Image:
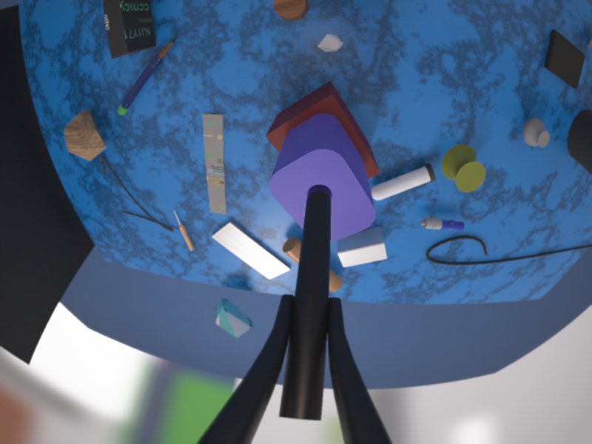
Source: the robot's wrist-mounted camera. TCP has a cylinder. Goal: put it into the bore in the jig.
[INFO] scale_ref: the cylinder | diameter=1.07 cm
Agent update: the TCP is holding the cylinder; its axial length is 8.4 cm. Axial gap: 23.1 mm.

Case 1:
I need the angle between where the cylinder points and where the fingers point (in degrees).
30

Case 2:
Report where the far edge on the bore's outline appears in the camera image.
(319, 204)

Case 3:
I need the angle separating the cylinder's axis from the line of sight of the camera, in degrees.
39

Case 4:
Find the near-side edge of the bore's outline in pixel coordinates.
(319, 185)

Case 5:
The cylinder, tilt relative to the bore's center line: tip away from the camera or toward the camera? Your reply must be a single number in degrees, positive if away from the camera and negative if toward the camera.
-3

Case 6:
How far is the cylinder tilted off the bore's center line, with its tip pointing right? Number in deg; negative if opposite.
+1

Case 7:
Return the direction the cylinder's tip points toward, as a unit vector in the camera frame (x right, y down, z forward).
[0.10, -0.70, 0.71]

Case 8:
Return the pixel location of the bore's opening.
(319, 195)

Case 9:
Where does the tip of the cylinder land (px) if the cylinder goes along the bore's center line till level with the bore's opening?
(319, 174)

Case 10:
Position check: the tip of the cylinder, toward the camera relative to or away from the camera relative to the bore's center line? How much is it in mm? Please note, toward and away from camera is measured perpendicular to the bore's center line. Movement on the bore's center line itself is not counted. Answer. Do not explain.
13.2 mm toward

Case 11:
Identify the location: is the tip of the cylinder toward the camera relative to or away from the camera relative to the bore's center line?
toward

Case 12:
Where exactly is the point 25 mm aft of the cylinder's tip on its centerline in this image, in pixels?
(315, 244)

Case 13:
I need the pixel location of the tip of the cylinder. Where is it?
(318, 201)
